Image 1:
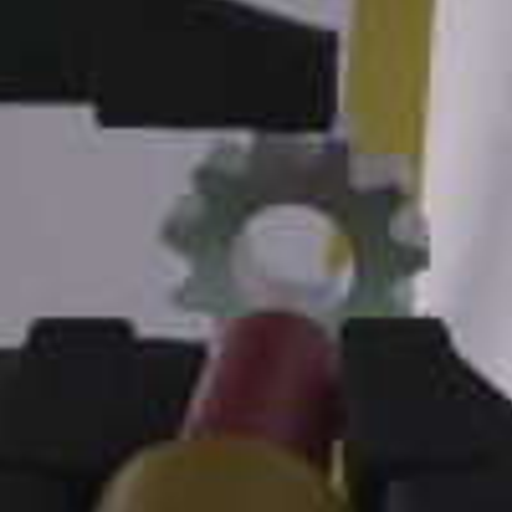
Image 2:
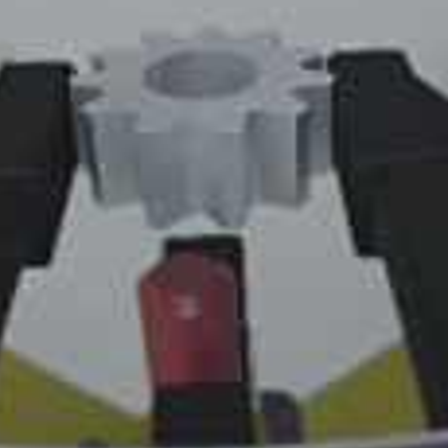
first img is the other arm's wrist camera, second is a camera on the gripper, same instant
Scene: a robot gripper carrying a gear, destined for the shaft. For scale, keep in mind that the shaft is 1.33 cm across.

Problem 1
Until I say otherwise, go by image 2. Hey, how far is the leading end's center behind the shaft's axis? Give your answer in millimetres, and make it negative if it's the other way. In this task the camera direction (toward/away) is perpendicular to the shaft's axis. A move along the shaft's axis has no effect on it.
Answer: -1
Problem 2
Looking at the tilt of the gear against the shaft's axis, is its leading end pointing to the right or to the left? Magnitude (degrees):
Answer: 0°
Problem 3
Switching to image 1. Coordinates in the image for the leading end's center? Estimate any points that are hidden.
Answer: [292, 264]
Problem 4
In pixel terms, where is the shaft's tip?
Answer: [280, 363]
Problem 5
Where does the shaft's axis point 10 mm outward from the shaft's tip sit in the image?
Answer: [291, 322]
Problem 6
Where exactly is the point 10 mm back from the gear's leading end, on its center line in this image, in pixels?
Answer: [301, 234]
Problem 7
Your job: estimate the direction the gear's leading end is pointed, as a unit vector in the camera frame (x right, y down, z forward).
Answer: [-0.10, 0.27, -0.96]
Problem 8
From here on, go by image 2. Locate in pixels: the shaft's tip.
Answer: [185, 273]
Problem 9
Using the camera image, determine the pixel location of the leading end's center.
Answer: [206, 161]
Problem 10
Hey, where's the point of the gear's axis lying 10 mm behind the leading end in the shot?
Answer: [202, 87]
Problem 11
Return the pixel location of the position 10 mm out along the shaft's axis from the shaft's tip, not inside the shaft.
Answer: [179, 211]
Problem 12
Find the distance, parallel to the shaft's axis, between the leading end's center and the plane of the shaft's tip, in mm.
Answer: 18 mm
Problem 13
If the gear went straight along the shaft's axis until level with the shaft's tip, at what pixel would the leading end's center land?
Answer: [214, 275]
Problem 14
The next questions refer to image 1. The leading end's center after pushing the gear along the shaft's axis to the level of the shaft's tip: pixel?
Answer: [272, 328]
